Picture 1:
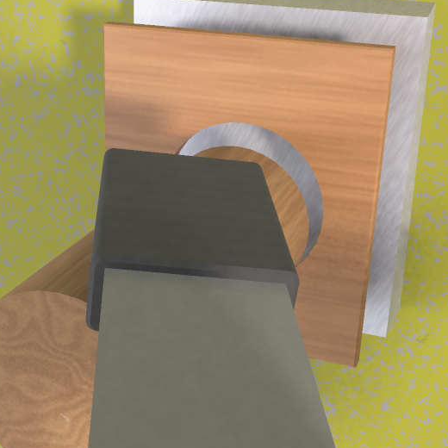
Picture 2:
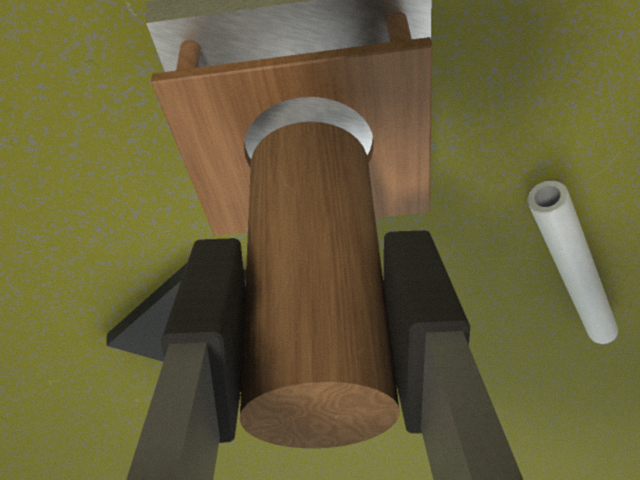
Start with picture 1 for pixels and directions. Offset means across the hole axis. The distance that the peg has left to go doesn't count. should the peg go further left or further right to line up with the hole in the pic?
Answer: further left
